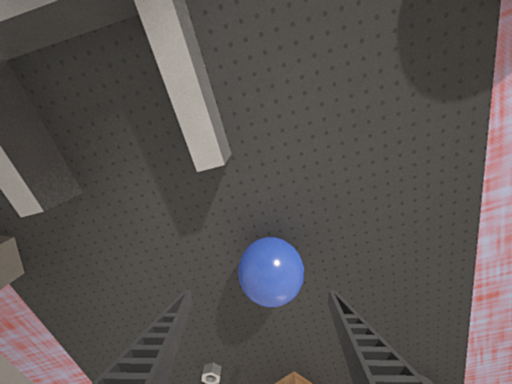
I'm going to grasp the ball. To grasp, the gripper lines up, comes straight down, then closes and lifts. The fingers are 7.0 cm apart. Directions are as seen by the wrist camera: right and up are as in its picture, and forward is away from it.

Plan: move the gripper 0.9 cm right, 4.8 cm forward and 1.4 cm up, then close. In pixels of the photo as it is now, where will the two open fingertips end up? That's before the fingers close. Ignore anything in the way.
[223, 246] and [319, 246]

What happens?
A finger catches its edge, and pushes it aside.

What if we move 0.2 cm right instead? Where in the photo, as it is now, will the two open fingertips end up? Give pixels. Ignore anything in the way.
[195, 296] and [332, 296]
